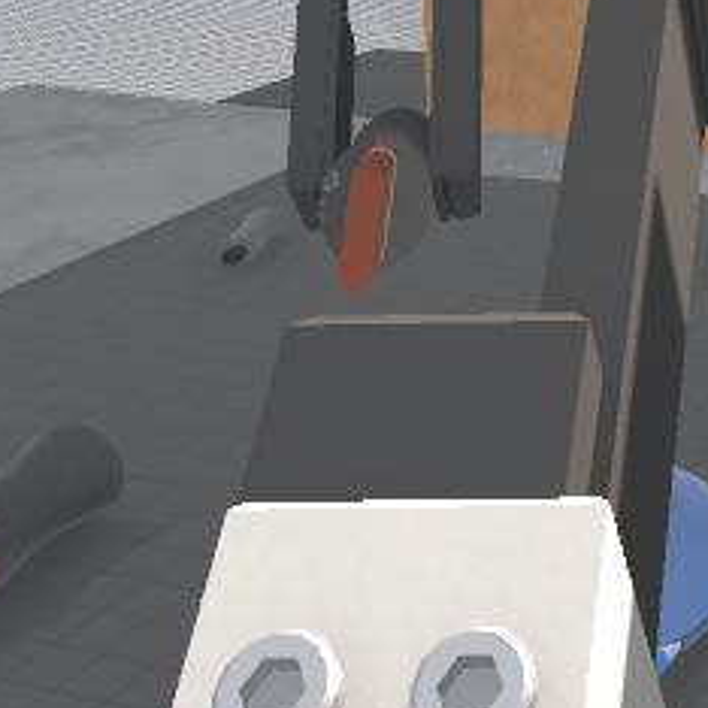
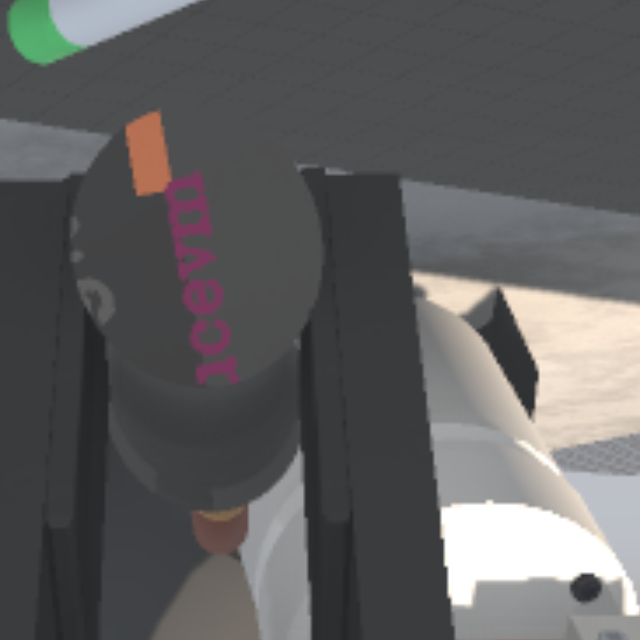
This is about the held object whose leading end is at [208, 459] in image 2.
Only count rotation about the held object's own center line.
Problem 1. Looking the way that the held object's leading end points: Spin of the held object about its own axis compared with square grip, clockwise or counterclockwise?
Counterclockwise
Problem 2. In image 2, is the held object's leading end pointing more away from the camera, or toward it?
Away
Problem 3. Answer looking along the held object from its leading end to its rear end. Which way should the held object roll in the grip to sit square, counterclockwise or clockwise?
Counterclockwise
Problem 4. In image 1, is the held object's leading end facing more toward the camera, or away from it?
Toward
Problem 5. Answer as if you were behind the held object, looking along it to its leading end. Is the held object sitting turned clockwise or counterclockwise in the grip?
Counterclockwise
